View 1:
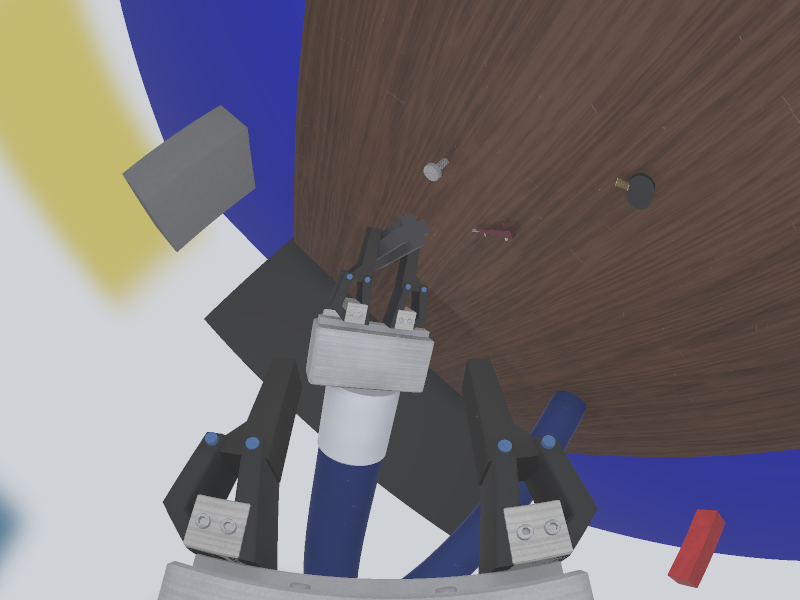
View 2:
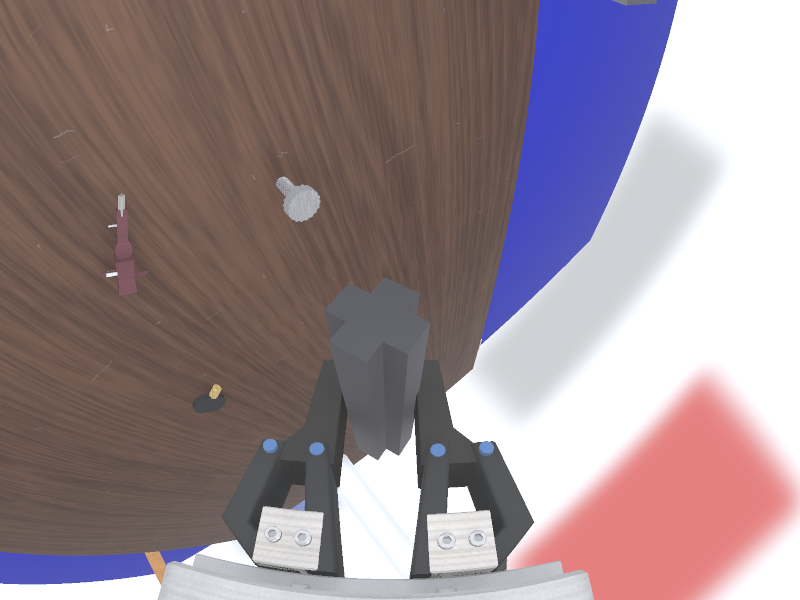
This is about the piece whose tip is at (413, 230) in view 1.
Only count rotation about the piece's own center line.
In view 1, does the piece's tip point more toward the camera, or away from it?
Toward

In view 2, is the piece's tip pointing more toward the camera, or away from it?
Away

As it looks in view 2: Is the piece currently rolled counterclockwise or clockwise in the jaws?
Clockwise
